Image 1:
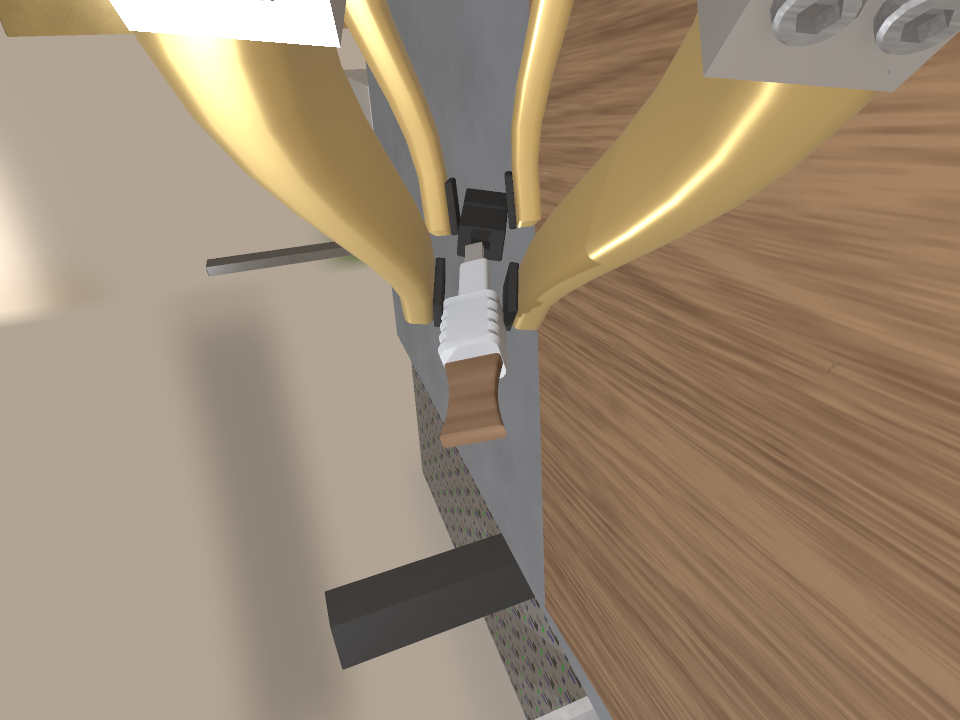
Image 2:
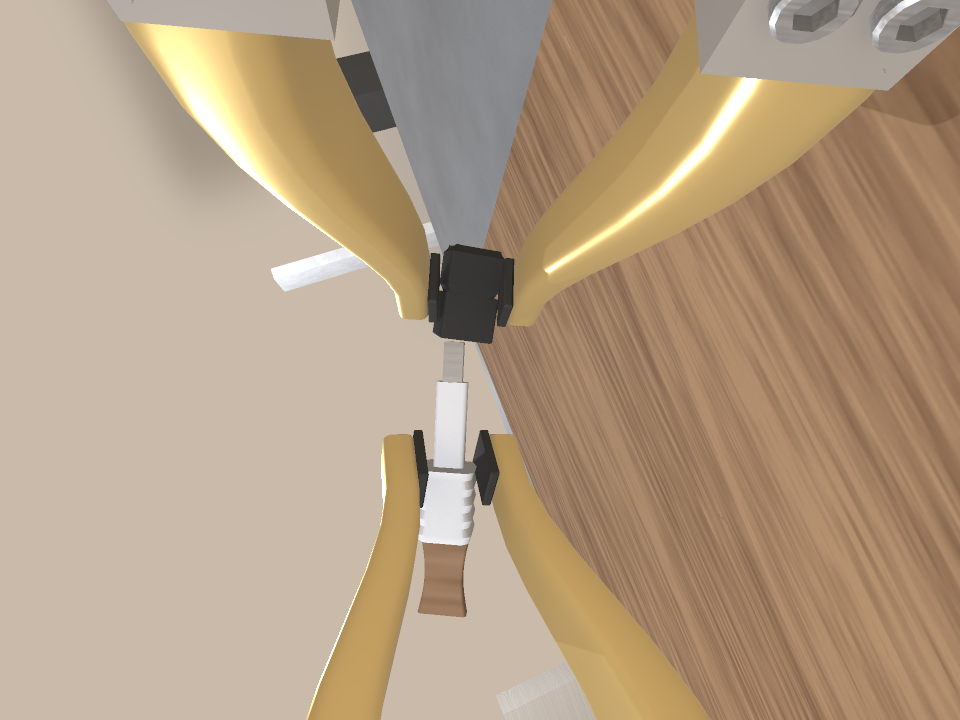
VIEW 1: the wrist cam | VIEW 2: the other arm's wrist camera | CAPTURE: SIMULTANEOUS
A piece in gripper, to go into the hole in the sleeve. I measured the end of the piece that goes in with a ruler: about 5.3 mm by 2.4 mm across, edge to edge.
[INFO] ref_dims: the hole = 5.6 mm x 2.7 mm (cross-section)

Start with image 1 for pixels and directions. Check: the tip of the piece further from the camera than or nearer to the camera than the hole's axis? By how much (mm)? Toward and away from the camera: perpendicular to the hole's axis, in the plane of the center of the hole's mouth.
0.4 mm further
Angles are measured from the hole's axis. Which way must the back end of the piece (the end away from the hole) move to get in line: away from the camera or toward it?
Away from the camera
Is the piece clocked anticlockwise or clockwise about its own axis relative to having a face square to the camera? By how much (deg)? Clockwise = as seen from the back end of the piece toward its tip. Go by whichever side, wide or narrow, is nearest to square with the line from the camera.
16.0 degrees anticlockwise
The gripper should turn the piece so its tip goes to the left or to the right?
So the tip goes to the right.
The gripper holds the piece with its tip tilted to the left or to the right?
The tip is tilted to the left.
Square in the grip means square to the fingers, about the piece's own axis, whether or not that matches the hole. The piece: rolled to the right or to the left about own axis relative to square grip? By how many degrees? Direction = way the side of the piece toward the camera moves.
19.3 degrees left
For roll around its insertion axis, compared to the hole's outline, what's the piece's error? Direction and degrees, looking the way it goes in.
Counterclockwise 20.6°
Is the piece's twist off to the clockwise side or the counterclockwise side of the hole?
counterclockwise
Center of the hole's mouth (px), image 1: [480, 244]
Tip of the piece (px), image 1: [474, 246]
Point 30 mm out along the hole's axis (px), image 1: [471, 309]
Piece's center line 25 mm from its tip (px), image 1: [474, 294]
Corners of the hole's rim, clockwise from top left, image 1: [471, 239], [490, 241], [489, 249], [471, 247]
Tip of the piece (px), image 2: [454, 341]
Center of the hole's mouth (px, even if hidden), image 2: [461, 338]
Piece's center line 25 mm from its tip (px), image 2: [450, 434]
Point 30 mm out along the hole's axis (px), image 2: [445, 446]
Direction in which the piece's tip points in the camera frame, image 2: [0.05, -1.00, -0.06]
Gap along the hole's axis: 1.2 mm
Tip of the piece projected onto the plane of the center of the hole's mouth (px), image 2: [455, 337]
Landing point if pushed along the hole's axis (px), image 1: [474, 244]
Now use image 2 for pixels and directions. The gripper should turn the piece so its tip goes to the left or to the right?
So the tip goes to the right.
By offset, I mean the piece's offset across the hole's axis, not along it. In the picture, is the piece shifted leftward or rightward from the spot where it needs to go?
It's shifted leftward.
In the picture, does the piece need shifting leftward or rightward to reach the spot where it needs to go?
It needs shifting rightward.
